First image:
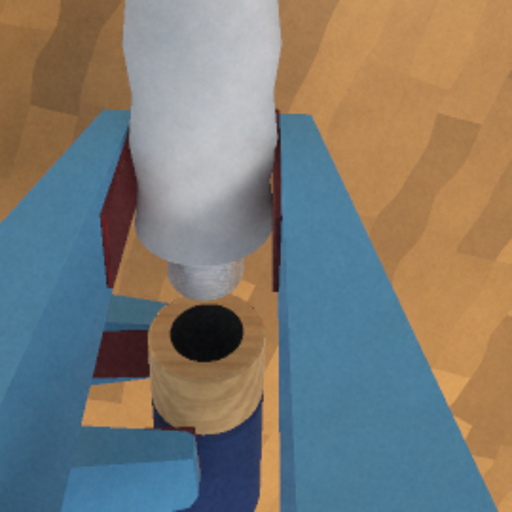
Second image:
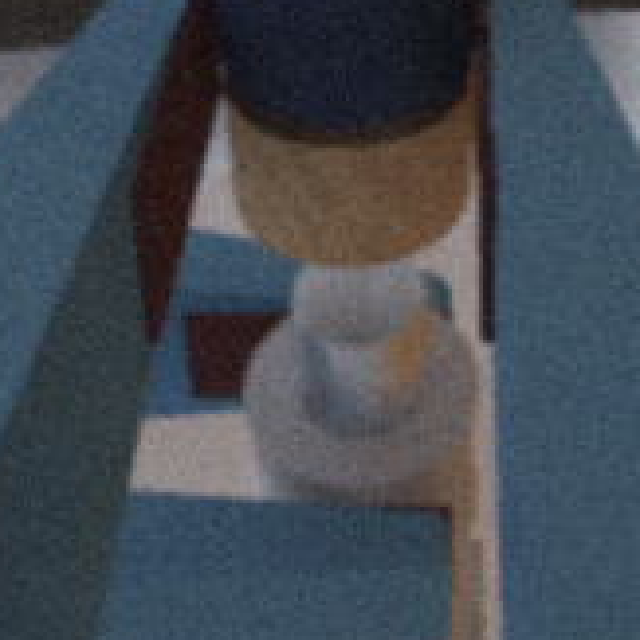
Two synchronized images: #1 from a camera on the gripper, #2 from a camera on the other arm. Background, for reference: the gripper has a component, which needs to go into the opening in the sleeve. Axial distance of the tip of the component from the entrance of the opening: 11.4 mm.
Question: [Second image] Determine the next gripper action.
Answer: It's lined up and straight, so guide it straight in.
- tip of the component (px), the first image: x=205, y=274
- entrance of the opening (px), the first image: x=206, y=331
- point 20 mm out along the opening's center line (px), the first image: x=205, y=226
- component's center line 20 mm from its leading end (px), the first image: x=204, y=157
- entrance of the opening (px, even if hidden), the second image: x=353, y=183
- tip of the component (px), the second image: x=358, y=293
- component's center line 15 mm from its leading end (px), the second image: x=364, y=423
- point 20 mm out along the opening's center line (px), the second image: x=361, y=369
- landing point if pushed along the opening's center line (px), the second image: x=353, y=183
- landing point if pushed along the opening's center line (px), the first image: x=206, y=331
